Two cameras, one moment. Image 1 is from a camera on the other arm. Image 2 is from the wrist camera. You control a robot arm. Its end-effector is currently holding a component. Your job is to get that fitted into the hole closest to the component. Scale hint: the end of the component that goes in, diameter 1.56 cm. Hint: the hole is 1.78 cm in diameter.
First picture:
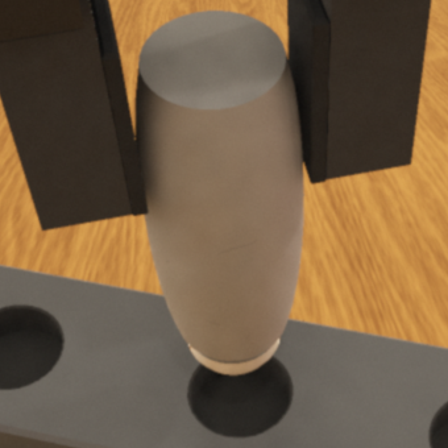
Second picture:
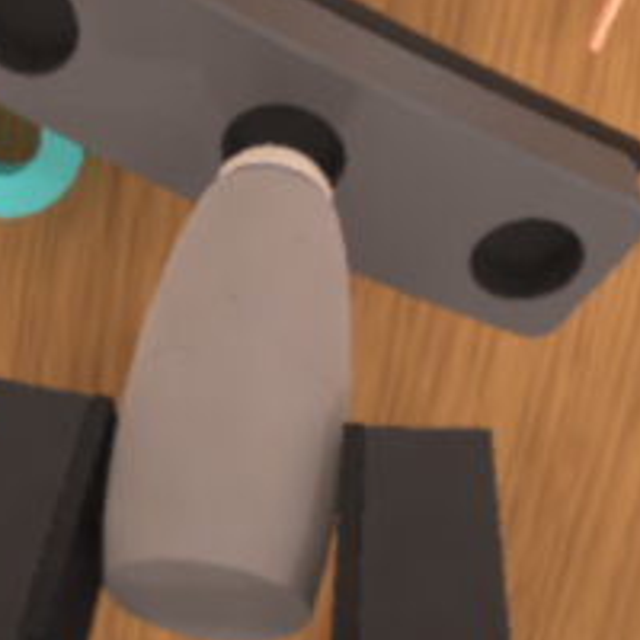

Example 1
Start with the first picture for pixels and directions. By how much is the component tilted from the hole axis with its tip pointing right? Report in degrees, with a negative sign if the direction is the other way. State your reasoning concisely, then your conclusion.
Tip at [234, 341]
50 mm back along its center line: [217, 125]
If it were straight, that would be at [214, 125]
The difference has a component of 3.4 px right
At about 7.7 px/mm, that's 3.4 / 7.7 = 0.4 mm
Its back end leans asin(0.4 / 50) = 0° that way
=> 0

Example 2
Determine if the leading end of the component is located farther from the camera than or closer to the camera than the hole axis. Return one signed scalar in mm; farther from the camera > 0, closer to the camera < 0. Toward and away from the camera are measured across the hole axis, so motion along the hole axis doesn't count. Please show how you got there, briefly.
The first picture: tip at [234, 341], hole at [240, 391]
The second picture: tip at [274, 185], hole at [282, 156]
Let g be the gap along the axis, d the offset away from the first picture's camera, and s the offset to the right in the first picture
s ≈ -0.2 mm
In the first picture it looks 8.5 mm out along the axis: 0.52 g + 0.85 d = 8.5
In the second picture it looks 4.2 mm out along the axis: 0.61 g - 0.79 d - 0.02 s = 4.2
Solving: g = 11.1 mm, d = 3.2 mm
=> 3.2

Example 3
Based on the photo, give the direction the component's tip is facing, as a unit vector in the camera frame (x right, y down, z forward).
[0.01, 0.58, 0.82]

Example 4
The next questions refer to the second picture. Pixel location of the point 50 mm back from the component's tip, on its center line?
[221, 504]

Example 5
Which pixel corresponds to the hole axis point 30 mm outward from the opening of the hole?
[255, 302]

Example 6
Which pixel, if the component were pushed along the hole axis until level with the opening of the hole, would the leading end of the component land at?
[283, 138]

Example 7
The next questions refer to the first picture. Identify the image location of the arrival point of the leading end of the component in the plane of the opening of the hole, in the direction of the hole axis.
[237, 375]
